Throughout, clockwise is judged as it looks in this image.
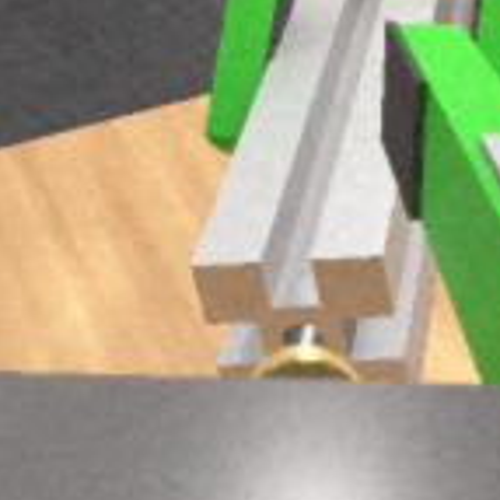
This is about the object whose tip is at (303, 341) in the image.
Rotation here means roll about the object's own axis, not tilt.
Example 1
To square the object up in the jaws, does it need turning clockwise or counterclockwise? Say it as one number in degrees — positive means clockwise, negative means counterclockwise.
+16
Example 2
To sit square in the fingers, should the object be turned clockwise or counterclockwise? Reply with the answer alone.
clockwise
